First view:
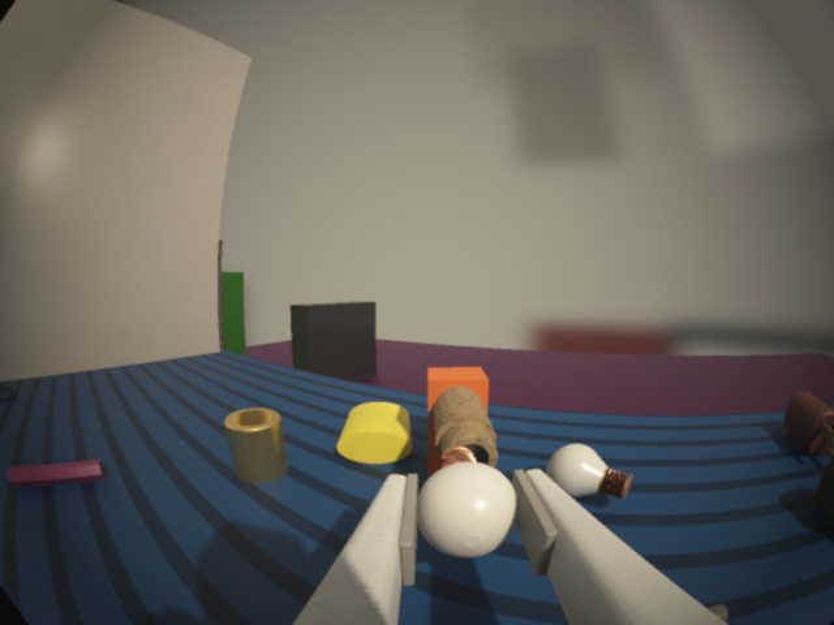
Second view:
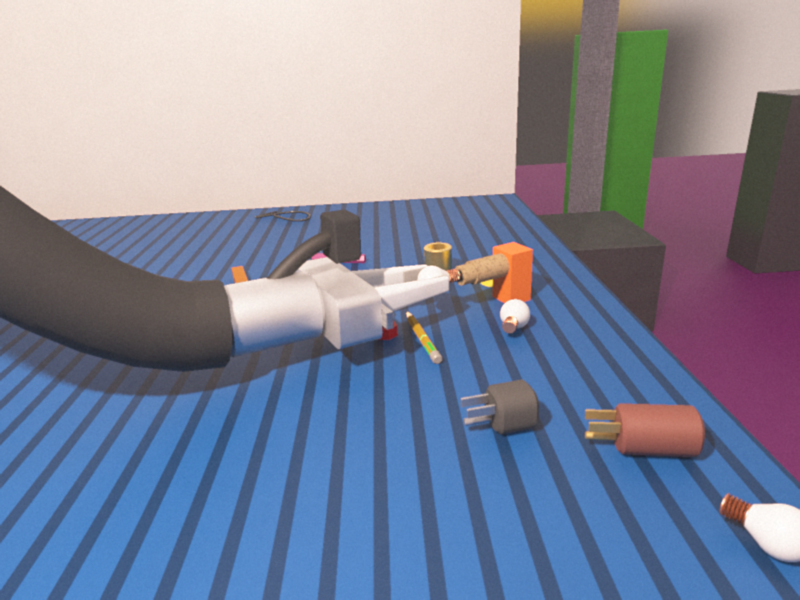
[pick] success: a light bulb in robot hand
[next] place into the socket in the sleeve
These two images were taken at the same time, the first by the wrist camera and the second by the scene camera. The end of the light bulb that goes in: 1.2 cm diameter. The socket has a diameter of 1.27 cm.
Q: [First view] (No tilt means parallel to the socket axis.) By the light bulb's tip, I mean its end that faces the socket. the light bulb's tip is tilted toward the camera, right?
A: no
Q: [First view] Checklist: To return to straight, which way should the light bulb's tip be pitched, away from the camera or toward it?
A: The tip should be pitched 2° toward the camera.
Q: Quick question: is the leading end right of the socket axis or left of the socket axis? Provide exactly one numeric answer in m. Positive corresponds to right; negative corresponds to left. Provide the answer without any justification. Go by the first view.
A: -0.004
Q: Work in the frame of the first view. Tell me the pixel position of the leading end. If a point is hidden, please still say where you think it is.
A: [458, 461]
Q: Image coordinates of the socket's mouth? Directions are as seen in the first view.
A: [470, 460]
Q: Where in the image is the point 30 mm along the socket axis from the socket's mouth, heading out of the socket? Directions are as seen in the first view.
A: [483, 517]
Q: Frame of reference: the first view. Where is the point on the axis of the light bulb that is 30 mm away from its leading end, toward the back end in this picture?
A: [468, 516]
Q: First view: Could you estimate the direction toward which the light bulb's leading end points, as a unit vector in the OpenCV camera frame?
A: [0.00, 0.00, 1.00]
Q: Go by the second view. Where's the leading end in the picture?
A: [456, 275]
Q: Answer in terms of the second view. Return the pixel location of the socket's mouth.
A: [459, 275]
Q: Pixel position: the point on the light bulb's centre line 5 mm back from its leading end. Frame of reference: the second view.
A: [452, 275]
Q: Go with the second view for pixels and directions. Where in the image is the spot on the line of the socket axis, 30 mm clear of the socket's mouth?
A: [431, 283]
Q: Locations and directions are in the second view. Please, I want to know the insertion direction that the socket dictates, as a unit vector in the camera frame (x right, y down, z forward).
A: [0.88, -0.23, 0.42]
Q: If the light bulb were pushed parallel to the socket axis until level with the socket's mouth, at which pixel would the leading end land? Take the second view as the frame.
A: [457, 274]
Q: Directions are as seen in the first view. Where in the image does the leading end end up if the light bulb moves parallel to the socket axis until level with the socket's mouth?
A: [458, 461]
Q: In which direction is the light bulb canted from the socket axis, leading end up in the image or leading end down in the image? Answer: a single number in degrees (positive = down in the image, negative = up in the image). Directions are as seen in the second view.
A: 2
